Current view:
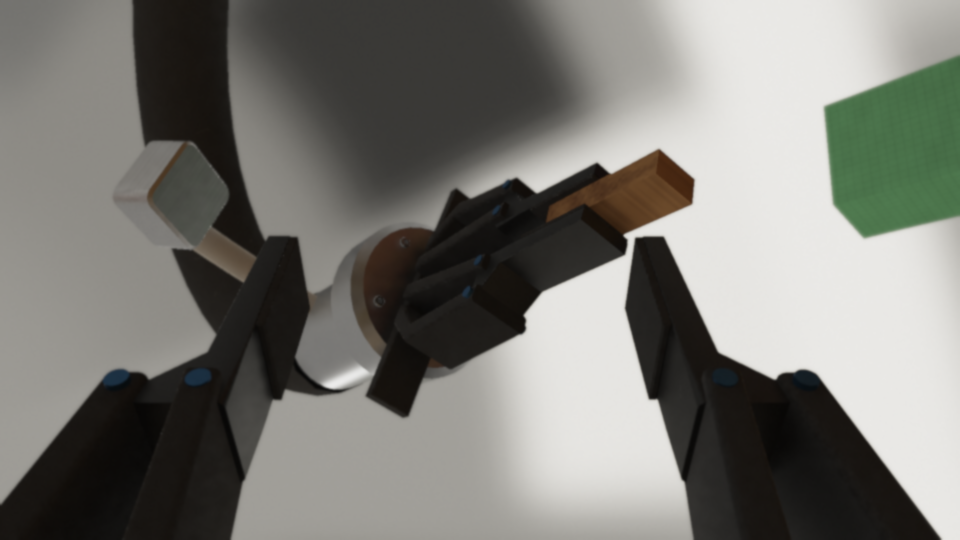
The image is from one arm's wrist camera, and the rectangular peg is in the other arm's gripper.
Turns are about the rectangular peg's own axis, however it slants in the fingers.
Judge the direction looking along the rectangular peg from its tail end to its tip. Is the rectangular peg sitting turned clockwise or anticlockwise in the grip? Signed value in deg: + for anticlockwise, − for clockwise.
-4
